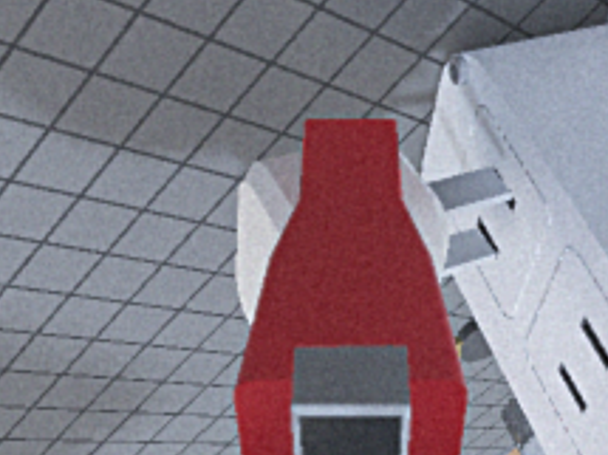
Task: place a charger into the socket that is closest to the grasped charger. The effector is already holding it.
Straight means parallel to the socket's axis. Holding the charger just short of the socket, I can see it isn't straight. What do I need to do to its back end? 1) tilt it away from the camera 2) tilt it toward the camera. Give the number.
1
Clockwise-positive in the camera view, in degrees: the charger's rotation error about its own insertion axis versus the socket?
-9.0°
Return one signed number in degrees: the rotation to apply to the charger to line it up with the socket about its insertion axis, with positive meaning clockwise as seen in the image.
9.0
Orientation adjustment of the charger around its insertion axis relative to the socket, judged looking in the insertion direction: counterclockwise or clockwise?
clockwise
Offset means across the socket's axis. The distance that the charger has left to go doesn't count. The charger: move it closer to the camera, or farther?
Farther
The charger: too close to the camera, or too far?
Too close
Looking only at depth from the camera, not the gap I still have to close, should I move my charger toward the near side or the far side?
Toward the far side.
